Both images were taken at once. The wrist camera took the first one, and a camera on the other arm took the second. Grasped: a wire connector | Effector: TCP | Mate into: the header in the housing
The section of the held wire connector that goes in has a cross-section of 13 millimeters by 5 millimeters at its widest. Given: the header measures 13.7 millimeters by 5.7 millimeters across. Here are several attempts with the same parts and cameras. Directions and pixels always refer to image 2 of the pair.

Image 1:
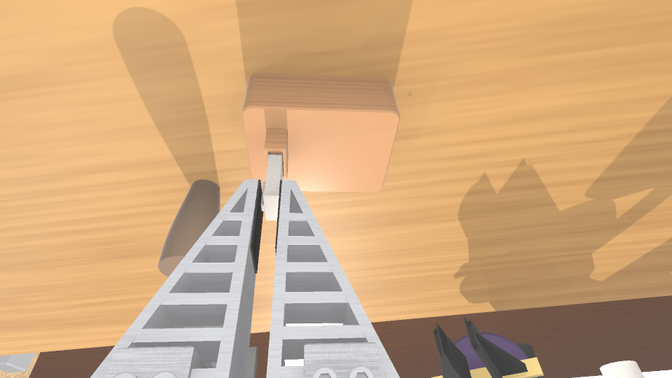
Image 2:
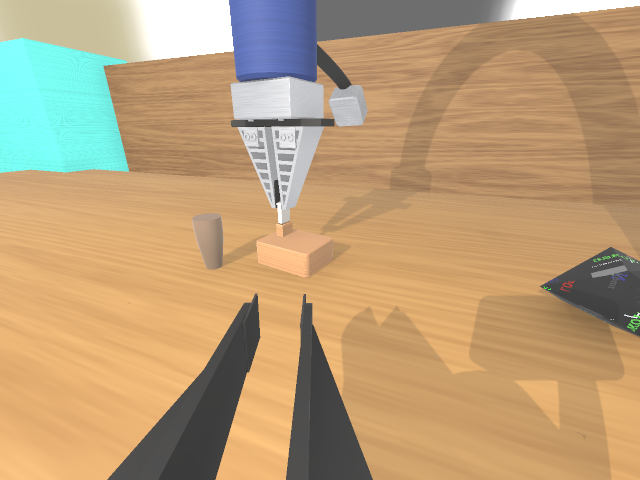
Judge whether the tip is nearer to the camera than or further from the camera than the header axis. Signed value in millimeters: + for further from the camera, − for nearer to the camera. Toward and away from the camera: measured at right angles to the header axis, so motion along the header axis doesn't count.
0.0

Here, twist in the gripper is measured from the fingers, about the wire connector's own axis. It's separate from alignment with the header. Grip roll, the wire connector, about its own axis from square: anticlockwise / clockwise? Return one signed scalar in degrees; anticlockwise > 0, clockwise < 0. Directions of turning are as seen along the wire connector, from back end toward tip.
0

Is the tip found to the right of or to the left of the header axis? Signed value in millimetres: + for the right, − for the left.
0.0

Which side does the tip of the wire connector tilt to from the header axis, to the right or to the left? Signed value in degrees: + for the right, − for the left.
0

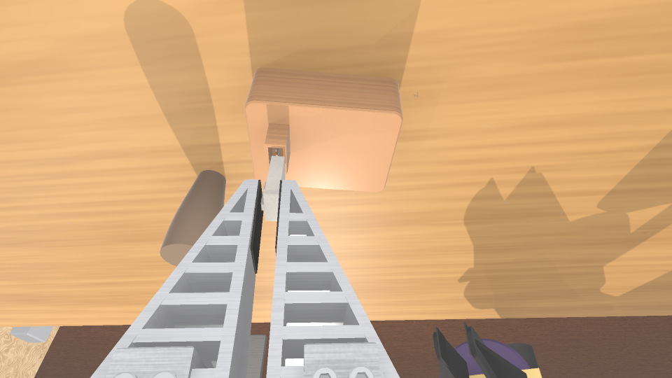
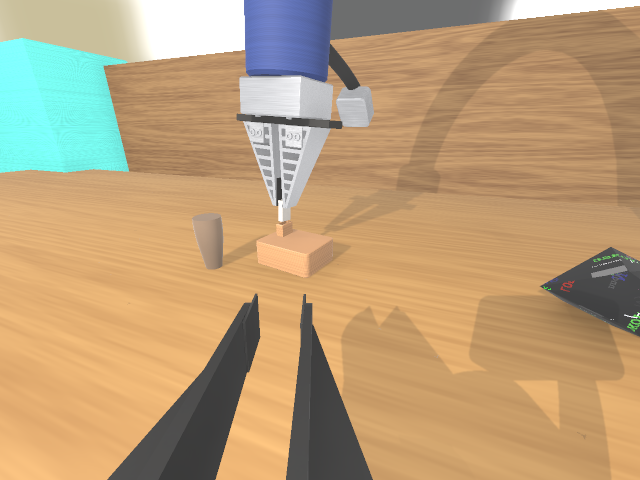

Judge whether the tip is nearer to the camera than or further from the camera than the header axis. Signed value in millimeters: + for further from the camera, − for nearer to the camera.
-1.9

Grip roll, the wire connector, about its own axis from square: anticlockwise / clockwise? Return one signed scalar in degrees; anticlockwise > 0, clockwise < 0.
0

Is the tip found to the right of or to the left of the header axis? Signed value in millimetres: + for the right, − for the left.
0.2

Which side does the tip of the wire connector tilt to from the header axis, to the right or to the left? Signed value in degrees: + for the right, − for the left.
-4
